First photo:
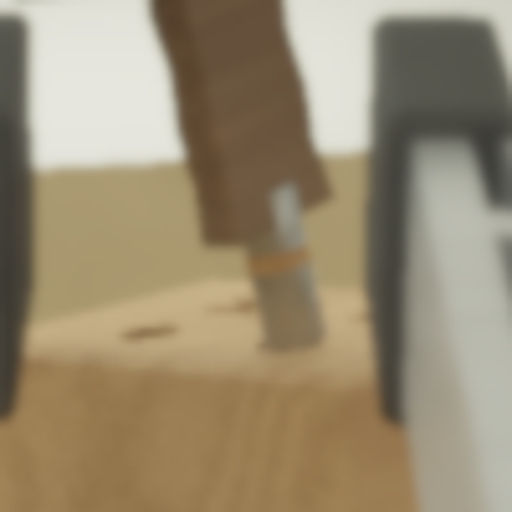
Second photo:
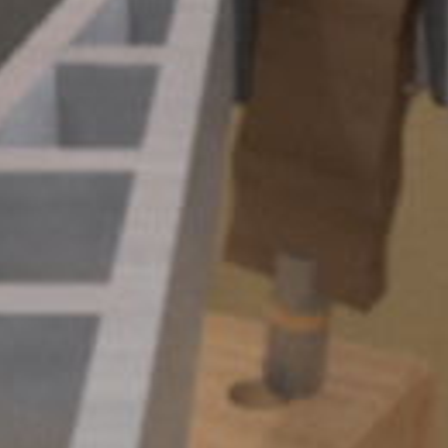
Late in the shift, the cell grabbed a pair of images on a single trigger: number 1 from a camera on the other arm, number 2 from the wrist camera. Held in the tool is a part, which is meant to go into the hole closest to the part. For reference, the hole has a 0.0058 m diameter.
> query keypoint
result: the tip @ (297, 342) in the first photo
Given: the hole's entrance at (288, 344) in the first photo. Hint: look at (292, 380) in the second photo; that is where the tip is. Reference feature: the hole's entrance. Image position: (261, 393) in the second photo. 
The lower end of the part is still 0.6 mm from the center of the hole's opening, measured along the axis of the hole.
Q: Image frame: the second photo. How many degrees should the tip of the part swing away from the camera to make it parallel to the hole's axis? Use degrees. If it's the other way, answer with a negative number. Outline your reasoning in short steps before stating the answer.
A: If it were straight, the part would be seen about 64° from end-on
It's seen about 55° from end-on
Its top leans 64 - 55 = 9° toward the camera, so its tip points away from the camera
Answer: -9
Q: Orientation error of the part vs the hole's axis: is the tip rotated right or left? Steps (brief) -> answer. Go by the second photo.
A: Tip at (292, 380)
30 mm back along its center line: (328, 64)
If it were straight, that would be at (293, 40)
The difference has a component of 34.7 px right
At about 12.41 px/mm, that's 34.7 / 12.41 = 2.8 mm
Its top leans asin(2.8 / 30) = 5° that way, so its tip points left
Answer: Left
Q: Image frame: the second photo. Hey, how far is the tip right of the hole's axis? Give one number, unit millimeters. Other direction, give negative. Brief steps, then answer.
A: Tip at (292, 380), hole at (261, 393)
Gap along the axis ≈ 0.6 mm
Pushed straight in, it lands at (292, 387)
Its miss has a component of 30.5 px right
Scale that way ≈ 11.83 px/mm
Offset = 30.5 / 11.83 = 2.6 mm
Answer: 2.6
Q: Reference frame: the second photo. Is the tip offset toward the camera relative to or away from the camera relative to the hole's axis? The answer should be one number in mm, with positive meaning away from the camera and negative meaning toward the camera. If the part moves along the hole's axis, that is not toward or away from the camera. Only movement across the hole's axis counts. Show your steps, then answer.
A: The second photo: tip at (292, 380), hole at (261, 393)
The first photo: tip at (297, 342), hole at (288, 344)
Let g be the gap along the axis, d the offset away from the second photo's camera, and s the offset to the right in the second photo
s ≈ 2.6 mm
In the second photo it looks 1.0 mm out along the axis: 0.89 g + 0.45 d = 1.0
In the first photo it looks 0.7 mm across the axis (right is positive): 0.99 d - 0.14 s = 0.7
Solving: g = 0.6 mm, d = 1.1 mm
Answer: 1.1
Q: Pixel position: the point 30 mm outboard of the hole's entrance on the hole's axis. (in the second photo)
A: (261, 51)
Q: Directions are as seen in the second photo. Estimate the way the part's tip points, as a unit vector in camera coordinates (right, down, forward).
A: [-0.11, 0.93, 0.35]
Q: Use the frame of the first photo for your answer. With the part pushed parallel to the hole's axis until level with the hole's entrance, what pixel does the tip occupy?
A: (297, 350)
